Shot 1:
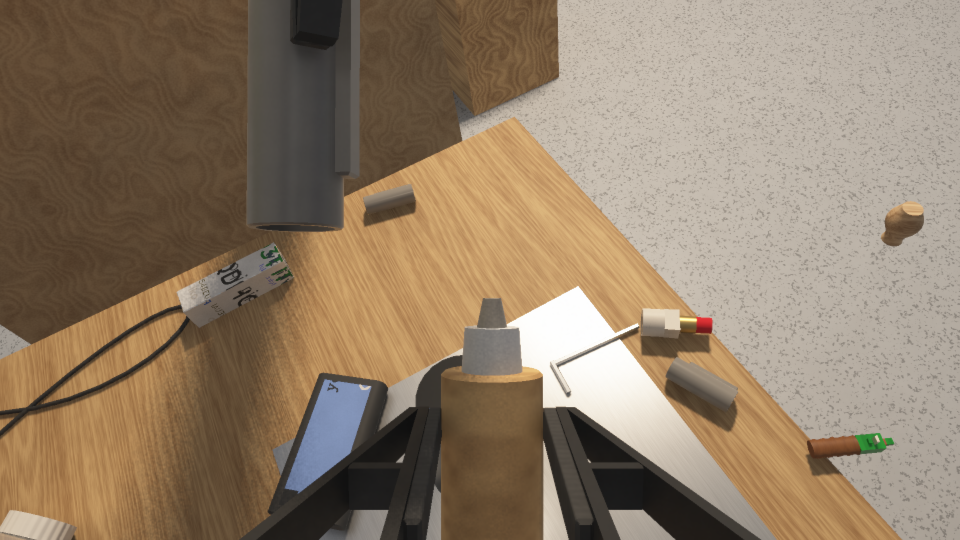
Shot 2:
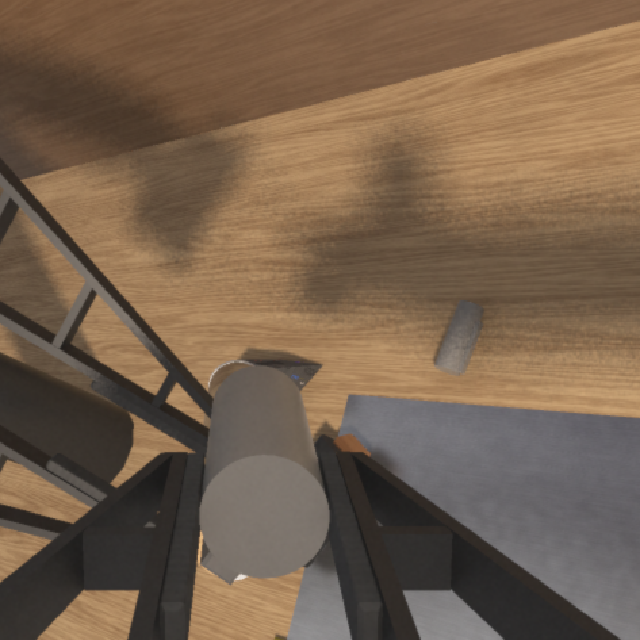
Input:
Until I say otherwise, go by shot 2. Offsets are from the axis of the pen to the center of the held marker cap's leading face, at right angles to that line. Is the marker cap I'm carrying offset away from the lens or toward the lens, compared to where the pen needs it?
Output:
It's offset toward the lens.
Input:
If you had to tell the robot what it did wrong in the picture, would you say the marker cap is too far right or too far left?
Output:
I'd say it's too far right.
